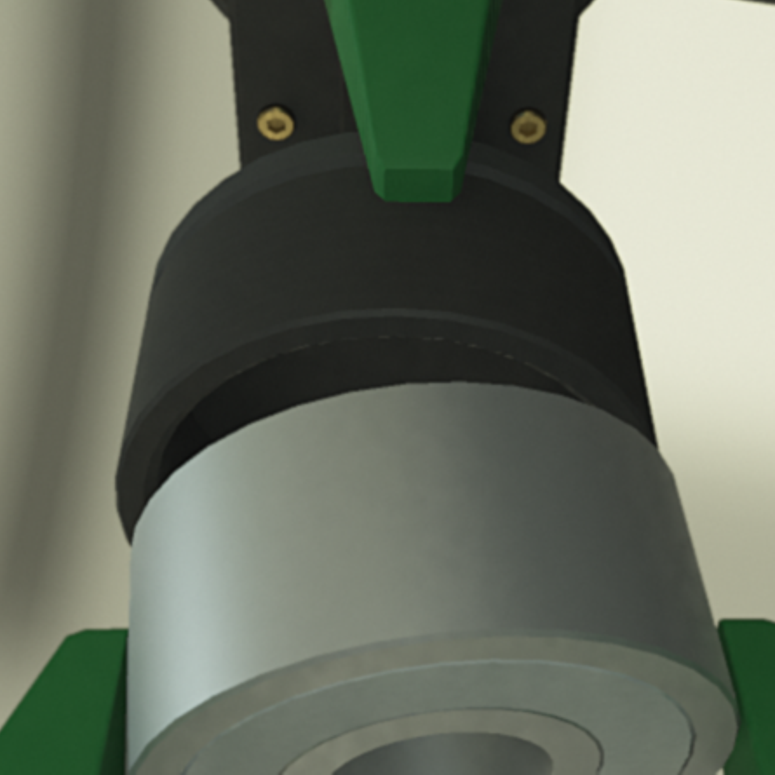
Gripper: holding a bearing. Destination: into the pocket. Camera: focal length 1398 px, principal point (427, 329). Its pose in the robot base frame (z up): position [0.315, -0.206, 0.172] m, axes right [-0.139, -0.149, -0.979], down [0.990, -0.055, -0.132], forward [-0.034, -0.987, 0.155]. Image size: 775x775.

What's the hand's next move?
Swing the bearing's back end 5.6° left and 7.2° toward the camera, pivoting on its leading end. Shift the bearing 1.4 mm left and 11.3 mm away from the camera. Then slide it straight in.
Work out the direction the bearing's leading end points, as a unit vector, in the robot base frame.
[-0.76, -0.57, 0.31]
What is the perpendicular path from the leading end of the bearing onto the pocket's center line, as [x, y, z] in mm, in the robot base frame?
[8.1, -7.8, 1.5]
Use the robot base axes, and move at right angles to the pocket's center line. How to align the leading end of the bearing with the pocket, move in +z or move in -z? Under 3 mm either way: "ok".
ok
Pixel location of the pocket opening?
(391, 514)
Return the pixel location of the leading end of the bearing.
(409, 551)
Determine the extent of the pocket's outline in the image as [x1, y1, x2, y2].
[155, 346, 625, 648]
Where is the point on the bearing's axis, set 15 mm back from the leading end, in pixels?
(435, 759)
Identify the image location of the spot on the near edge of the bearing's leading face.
(414, 384)
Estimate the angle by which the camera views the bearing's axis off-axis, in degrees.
59.2°
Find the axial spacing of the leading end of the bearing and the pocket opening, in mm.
12.6 mm
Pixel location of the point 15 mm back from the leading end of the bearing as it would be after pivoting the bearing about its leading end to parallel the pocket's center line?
(412, 746)
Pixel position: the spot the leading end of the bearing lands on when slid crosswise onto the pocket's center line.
(391, 646)
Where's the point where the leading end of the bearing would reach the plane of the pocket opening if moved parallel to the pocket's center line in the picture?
(407, 418)
